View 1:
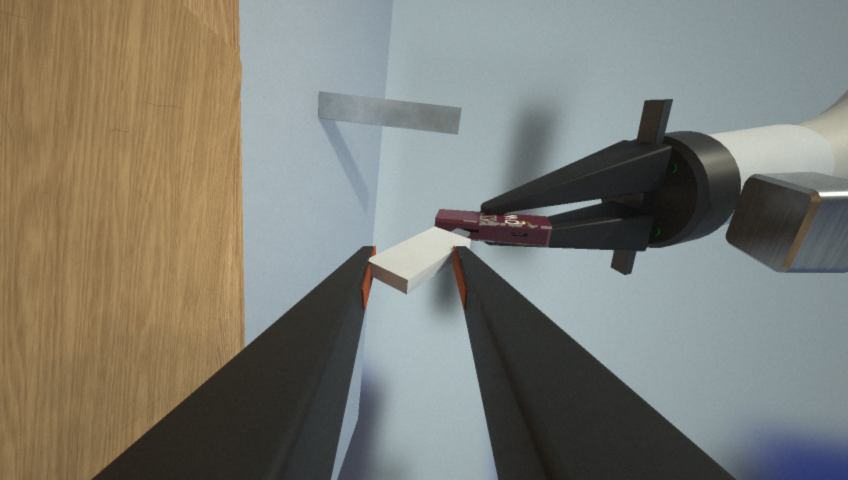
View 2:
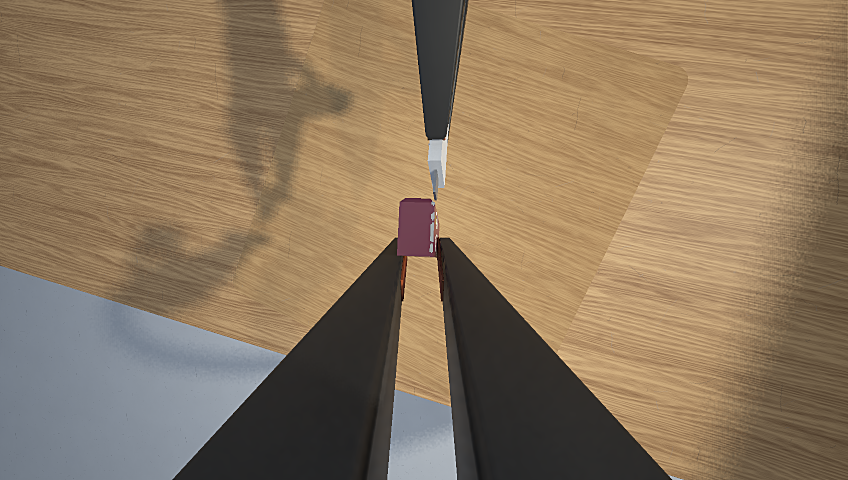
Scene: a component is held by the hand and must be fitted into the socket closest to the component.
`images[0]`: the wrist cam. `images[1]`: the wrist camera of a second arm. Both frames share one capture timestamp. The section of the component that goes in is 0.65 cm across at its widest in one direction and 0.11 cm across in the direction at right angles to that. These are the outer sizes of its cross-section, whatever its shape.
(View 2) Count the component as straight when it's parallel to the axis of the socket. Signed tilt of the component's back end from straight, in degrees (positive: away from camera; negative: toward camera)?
+23.9°

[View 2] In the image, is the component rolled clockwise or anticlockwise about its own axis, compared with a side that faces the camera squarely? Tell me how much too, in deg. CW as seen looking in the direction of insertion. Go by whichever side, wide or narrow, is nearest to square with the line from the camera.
Hard to tell from this view: somewhere between 12.0 degrees clockwise and 16.0 degrees anticlockwise. I'd look again from closer, or from another side.

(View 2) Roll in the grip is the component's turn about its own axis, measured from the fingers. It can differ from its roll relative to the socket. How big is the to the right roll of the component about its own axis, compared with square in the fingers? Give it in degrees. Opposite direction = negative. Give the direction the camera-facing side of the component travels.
-5.7

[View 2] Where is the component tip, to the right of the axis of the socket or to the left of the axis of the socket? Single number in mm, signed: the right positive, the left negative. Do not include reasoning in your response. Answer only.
2.6

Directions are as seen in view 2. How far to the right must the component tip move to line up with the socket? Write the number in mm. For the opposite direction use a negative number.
-2.6

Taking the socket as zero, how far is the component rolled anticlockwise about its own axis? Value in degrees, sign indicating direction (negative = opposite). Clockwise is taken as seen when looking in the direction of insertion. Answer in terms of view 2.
-5.3

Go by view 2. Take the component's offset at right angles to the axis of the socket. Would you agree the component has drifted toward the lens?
No

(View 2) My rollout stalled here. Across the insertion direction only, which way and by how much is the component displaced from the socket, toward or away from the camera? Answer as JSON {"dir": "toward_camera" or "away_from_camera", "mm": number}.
{"dir": "away_from_camera", "mm": 2.6}

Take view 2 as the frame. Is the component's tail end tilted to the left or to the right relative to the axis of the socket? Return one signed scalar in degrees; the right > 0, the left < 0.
2.1
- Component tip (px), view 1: (464, 231)
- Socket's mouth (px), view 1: (471, 230)
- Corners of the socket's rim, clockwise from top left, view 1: (463, 228), (479, 229), (478, 232), (463, 231)
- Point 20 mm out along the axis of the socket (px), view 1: (468, 248)
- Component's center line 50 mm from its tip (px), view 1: (386, 276)
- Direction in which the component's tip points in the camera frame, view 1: [0.58, -0.31, 0.75]
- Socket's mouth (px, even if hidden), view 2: (427, 215)
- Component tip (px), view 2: (434, 196)
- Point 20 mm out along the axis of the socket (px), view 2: (429, 163)
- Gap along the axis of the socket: 7.9 mm
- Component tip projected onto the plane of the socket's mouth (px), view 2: (434, 216)
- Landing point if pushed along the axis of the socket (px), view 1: (465, 225)
